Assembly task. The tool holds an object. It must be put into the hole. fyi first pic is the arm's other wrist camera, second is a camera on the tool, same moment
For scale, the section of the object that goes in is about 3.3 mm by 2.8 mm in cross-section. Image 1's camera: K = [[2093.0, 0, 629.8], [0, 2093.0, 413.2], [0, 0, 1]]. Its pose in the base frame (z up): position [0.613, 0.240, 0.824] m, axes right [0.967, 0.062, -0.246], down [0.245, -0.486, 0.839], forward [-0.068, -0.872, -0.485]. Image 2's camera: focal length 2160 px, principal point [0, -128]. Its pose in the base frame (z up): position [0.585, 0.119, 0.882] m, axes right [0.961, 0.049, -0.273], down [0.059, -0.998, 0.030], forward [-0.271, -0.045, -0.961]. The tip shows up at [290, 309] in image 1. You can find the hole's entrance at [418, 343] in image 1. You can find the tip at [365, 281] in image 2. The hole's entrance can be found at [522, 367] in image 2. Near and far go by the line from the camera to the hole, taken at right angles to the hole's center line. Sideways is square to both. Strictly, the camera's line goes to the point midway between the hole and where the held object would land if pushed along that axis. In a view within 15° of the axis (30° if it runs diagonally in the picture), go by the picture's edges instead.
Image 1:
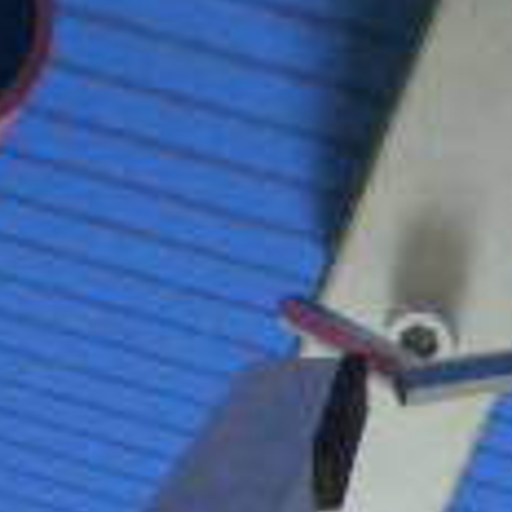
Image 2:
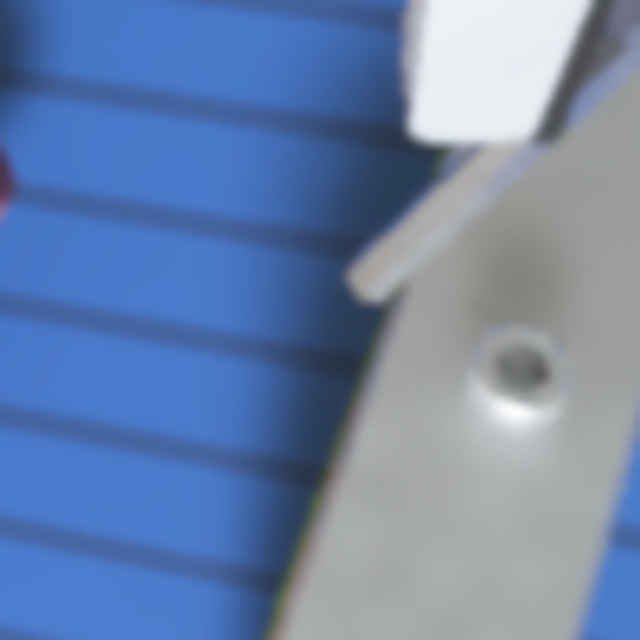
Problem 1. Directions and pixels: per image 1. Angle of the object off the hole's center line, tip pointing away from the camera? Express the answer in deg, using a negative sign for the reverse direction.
19

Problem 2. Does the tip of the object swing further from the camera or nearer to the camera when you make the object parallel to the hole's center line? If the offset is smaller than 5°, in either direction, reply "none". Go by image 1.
nearer

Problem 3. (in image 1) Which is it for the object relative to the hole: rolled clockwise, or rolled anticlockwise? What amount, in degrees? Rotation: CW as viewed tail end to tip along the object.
Can't tell exactly from this view: somewhere between 11° anticlockwise and 42° anticlockwise. I'd look again from closer, or from another side.

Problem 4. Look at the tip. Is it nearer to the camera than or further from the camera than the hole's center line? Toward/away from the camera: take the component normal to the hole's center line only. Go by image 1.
nearer

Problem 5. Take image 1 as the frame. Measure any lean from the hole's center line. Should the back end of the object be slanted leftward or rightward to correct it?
It should be slanted leftward.

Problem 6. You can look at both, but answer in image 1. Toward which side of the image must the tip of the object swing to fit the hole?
Right
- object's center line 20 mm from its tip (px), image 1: [372, 355]
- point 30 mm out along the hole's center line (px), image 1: [381, 496]
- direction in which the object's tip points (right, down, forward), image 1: [-0.46, -0.22, 0.86]
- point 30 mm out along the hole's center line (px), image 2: [614, 166]
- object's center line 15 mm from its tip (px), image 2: [496, 161]
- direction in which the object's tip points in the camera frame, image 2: [-0.43, 0.62, 0.65]
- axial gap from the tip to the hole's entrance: 3.6 mm
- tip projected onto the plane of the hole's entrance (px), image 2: [359, 303]
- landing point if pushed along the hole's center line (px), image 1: [296, 294]
